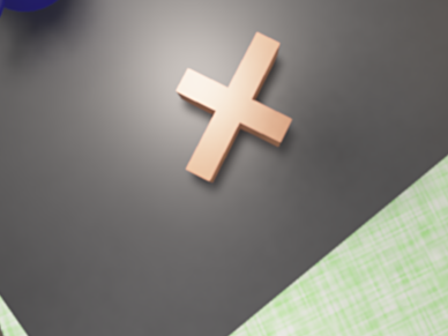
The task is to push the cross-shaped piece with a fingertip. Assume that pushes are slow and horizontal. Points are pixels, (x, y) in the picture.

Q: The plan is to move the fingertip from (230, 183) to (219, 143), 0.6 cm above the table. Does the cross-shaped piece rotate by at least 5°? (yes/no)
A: yes
